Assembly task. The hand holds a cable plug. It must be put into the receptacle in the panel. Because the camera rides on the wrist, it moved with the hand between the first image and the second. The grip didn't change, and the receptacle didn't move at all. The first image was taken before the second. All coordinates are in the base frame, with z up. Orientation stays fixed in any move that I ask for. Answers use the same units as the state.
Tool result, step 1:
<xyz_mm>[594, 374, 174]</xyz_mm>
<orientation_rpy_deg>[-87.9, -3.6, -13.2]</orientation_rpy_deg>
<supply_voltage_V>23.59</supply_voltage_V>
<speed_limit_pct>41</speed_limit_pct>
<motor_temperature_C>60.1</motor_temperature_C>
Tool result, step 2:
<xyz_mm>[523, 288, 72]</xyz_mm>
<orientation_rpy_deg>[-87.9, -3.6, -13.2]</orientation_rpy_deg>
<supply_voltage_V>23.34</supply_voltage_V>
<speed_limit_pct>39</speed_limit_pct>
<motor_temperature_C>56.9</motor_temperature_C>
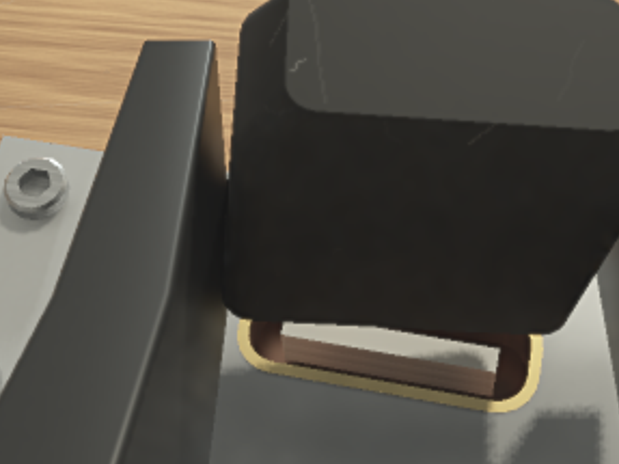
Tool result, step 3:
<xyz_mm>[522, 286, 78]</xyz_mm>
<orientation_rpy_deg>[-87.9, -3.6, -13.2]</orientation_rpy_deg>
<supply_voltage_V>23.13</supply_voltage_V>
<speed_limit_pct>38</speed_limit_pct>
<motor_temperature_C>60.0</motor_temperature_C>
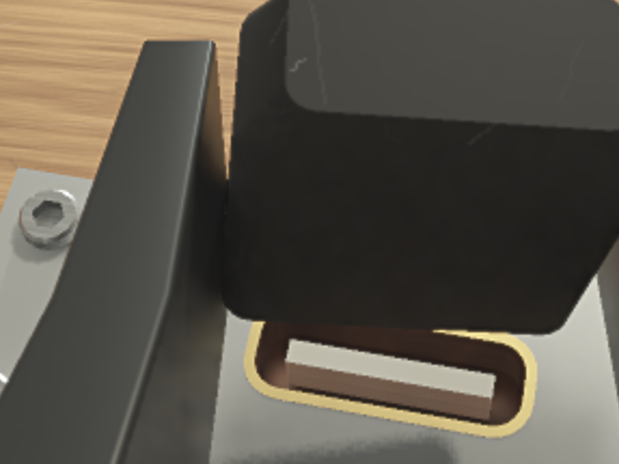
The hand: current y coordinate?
286 mm
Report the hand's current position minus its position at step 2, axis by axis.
[-1, -2, 6]
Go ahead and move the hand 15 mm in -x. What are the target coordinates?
[507, 286, 78]
